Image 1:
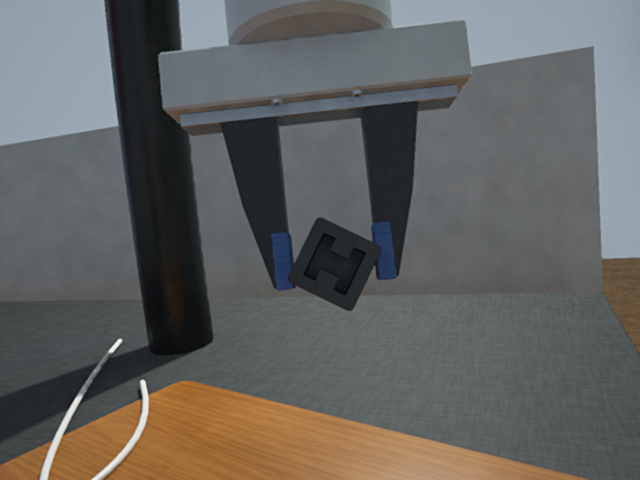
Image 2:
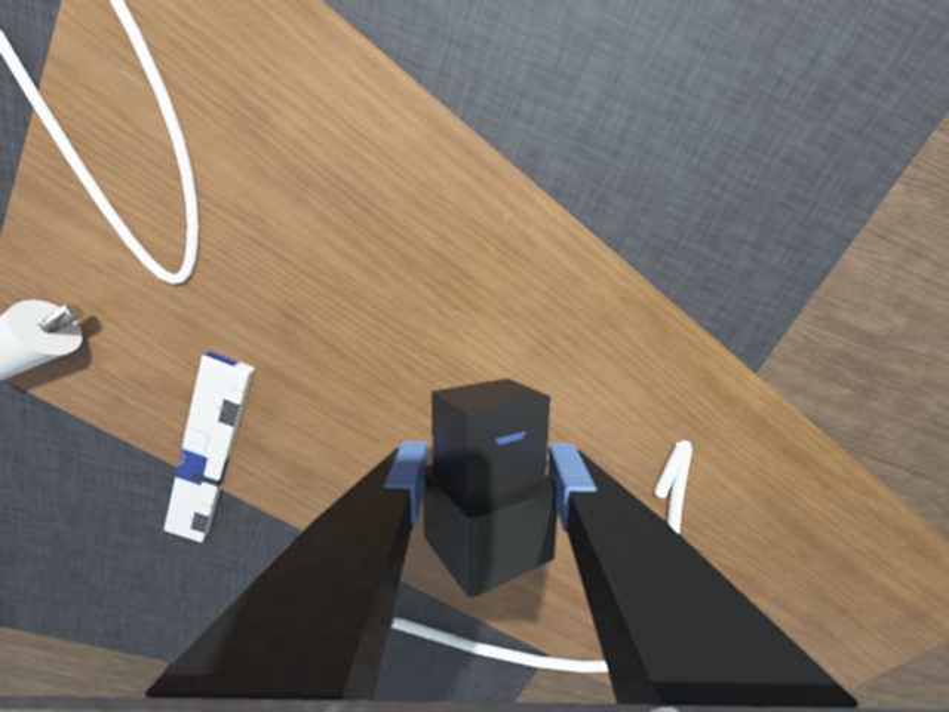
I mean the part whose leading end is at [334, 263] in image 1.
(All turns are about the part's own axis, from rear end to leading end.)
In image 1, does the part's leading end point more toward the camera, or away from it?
toward
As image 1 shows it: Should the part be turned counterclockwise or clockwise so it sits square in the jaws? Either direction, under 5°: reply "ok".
counterclockwise
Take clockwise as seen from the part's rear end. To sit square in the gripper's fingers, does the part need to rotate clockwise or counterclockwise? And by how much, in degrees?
32° clockwise
